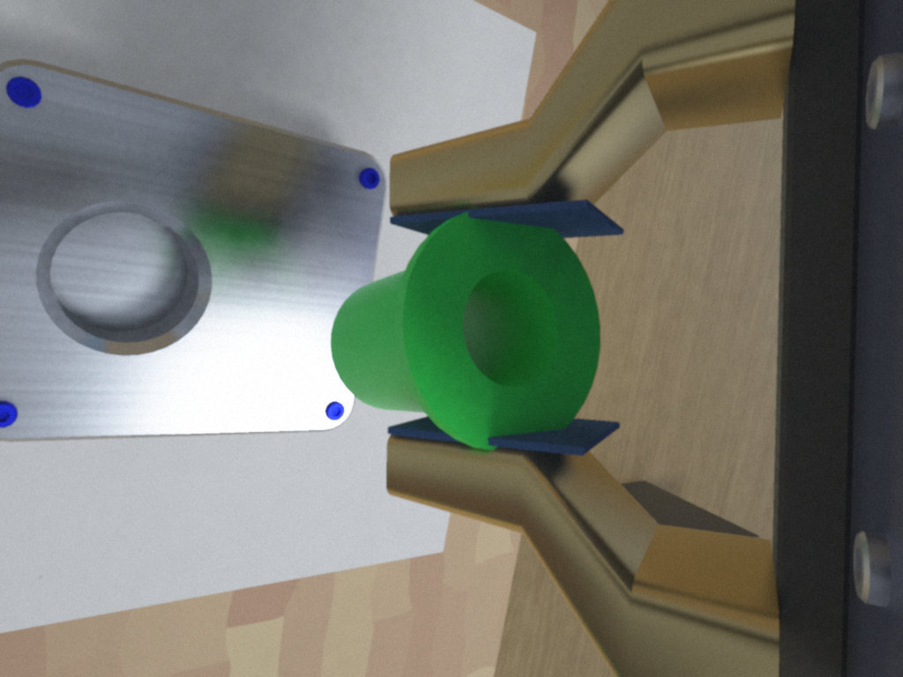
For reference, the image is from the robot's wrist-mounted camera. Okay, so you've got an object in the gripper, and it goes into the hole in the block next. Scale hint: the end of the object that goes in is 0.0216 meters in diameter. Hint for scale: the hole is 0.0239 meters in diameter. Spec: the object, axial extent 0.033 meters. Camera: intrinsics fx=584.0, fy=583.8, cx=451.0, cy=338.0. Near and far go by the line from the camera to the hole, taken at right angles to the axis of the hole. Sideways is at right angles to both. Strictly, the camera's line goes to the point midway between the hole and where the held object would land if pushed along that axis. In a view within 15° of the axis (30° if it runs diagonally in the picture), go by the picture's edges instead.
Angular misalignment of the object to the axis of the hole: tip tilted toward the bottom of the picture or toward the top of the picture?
down
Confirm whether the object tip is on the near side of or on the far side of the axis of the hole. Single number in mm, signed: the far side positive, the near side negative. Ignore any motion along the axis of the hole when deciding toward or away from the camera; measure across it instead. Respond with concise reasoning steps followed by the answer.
Tip at (392, 344), hole at (130, 280)
Gap along the axis ≈ 36.0 mm
Pushed straight in, it lands at (312, 309)
Its miss has a component of 168.1 px to the far side
Scale that way ≈ 5.16 px/mm
Offset = 168.1 / 5.16 = 32.6 mm
Final answer: 32.6
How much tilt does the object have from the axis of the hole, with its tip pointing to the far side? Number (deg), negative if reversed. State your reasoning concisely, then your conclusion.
Tip at (392, 344)
30 mm back along its center line: (499, 329)
If it were straight, that would be at (507, 395)
The difference has a component of 32.9 px to the near side
At about 6.1 px/mm, that's 32.9 / 6.1 = 5.4 mm
Its back end leans asin(5.4 / 30) = 10° that way, so its tip points to the far side
Final answer: 10
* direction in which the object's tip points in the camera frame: [-0.52, 0.07, 0.85]
